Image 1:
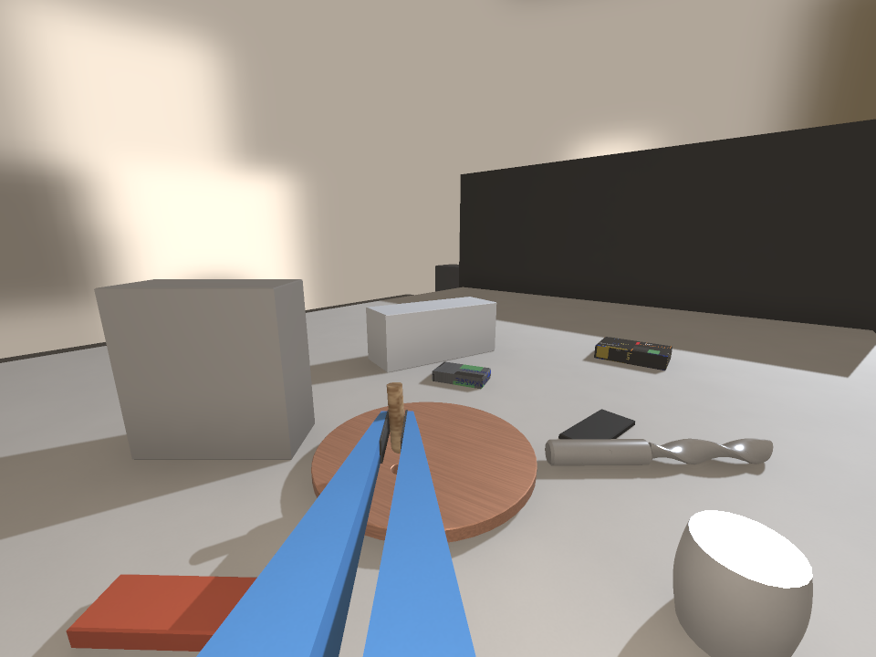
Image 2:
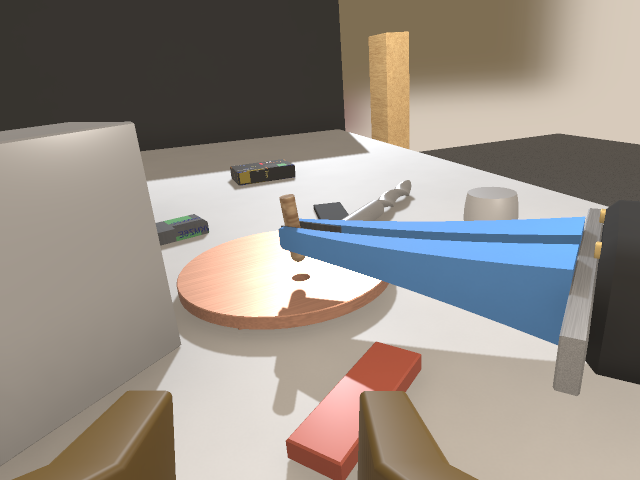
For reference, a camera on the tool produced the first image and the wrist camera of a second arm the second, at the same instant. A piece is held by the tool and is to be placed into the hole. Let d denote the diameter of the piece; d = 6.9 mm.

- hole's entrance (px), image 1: x=400, y=468
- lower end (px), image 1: x=399, y=452
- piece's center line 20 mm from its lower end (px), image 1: x=396, y=410
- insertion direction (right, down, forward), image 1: [0.00, 0.97, 0.24]
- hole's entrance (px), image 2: x=300, y=277
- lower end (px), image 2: x=299, y=261
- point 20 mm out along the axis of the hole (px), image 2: x=297, y=238
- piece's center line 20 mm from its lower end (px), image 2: x=291, y=221
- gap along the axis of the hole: 8.7 mm
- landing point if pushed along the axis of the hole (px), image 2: x=301, y=277
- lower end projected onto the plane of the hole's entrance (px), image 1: x=399, y=469

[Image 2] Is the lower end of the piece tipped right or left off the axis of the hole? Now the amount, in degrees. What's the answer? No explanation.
5.1° right

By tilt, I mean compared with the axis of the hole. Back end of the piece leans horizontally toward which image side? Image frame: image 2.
Left

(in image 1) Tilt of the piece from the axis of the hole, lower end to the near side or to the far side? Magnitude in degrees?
4.5° to the near side

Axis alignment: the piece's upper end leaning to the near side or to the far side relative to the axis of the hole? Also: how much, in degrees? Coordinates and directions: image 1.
4.5° to the far side

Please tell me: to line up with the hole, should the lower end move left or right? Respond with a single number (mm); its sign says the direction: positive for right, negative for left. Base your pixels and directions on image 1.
0.3
